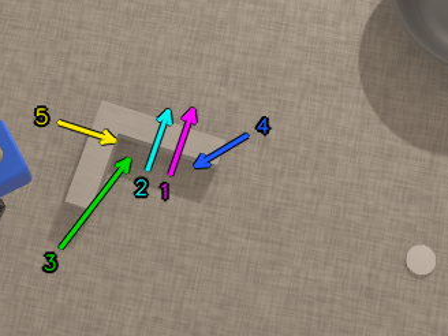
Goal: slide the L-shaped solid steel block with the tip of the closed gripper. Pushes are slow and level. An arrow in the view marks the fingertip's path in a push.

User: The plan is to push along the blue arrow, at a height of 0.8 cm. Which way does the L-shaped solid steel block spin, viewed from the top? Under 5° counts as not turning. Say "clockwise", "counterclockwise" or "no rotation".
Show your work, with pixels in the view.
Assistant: The push goes from [246, 135] to [196, 165].
In the view, it goes mostly left.
The center of mass is at [134, 147].
The push's line passes below the center of mass.
Pushing left, below the center of mass, turns it clockwise.
Answer: clockwise
